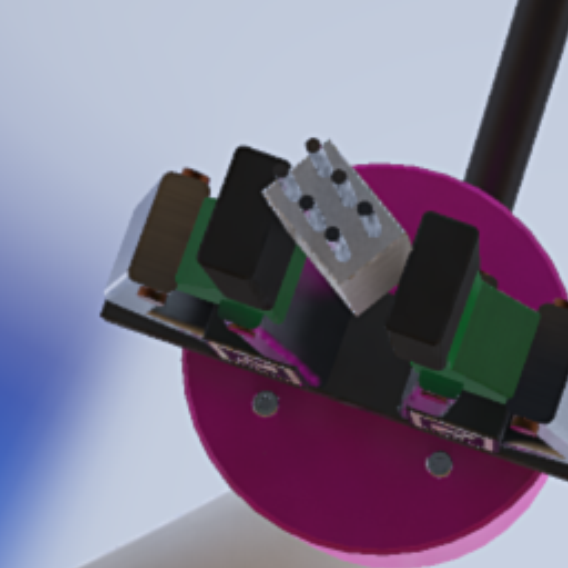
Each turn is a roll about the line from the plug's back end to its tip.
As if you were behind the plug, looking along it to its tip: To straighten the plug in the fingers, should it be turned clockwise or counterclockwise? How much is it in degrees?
clockwise, 32°
